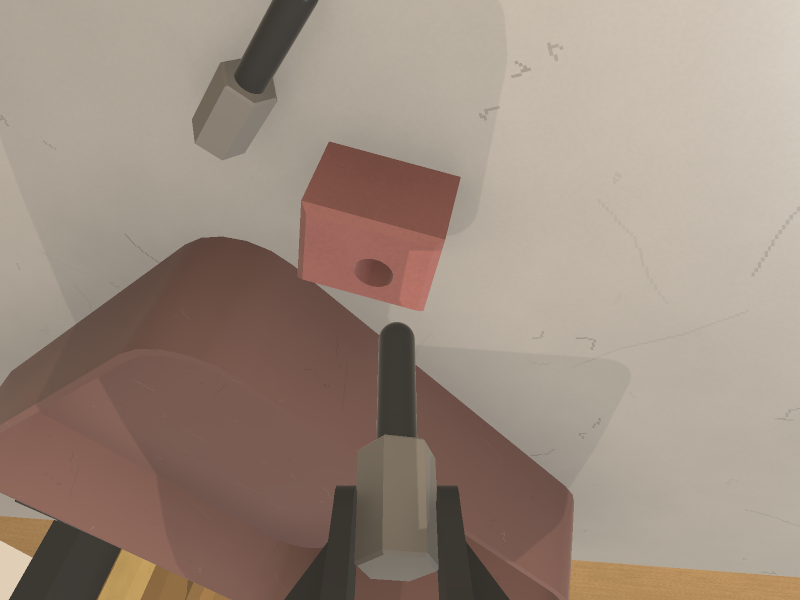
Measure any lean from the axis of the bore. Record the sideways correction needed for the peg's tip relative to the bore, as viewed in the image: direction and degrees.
Right, 12°

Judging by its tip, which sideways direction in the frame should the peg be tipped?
Right

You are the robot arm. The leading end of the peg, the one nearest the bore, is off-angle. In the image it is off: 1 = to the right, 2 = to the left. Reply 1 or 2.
2

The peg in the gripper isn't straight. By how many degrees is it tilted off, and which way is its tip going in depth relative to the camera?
4°, tip away from the camera

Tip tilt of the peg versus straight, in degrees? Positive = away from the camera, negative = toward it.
+4°

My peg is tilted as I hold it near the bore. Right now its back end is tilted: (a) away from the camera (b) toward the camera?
b

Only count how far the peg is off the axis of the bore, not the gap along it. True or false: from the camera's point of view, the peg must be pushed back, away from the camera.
True

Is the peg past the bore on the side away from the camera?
No

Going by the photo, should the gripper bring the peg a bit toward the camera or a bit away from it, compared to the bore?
A bit away from the camera, 8.3 mm.

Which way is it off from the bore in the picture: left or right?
Right

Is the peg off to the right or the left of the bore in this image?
The right

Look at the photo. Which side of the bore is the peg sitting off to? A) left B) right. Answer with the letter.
B
